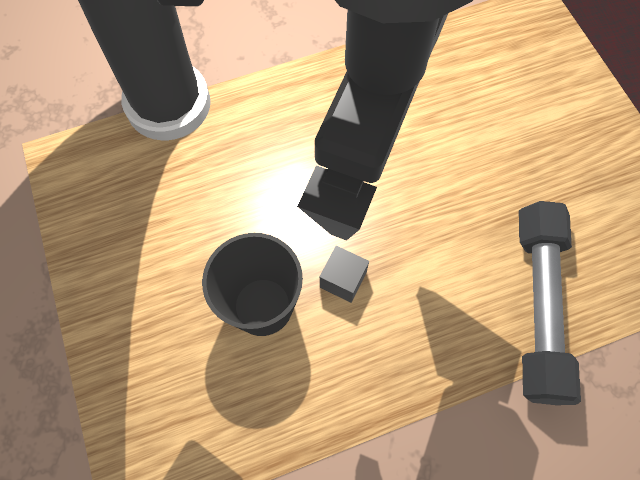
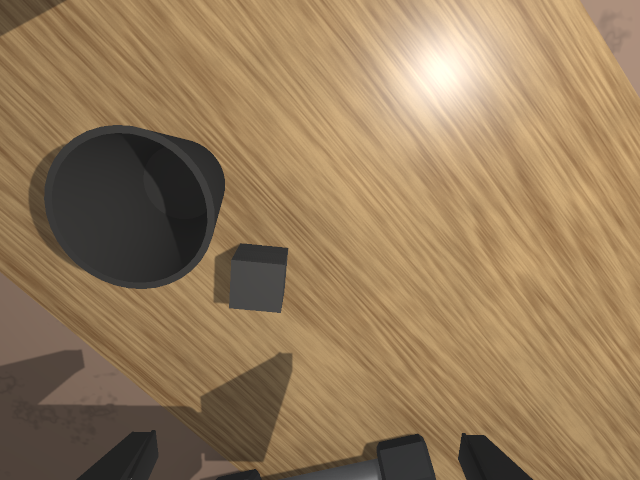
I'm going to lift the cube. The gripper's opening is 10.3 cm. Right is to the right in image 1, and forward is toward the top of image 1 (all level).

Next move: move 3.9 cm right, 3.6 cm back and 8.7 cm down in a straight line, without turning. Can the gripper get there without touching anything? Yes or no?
Yes
